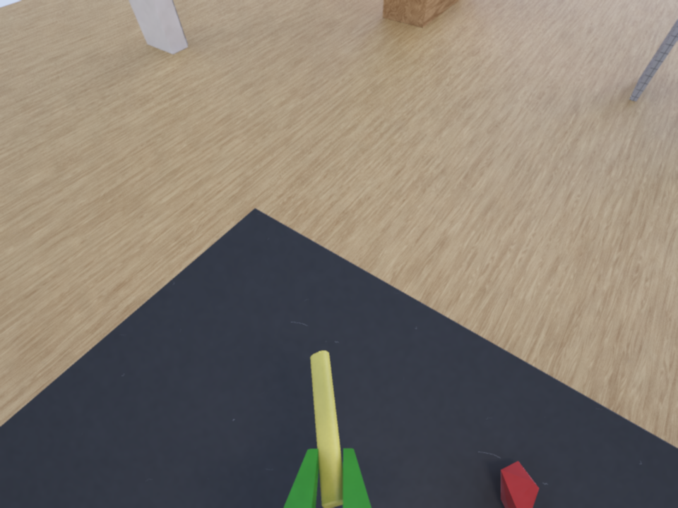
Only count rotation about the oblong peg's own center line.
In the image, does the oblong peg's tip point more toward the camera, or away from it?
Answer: Away

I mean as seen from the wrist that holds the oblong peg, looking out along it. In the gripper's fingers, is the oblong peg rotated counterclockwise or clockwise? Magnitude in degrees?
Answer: Counterclockwise, 29°
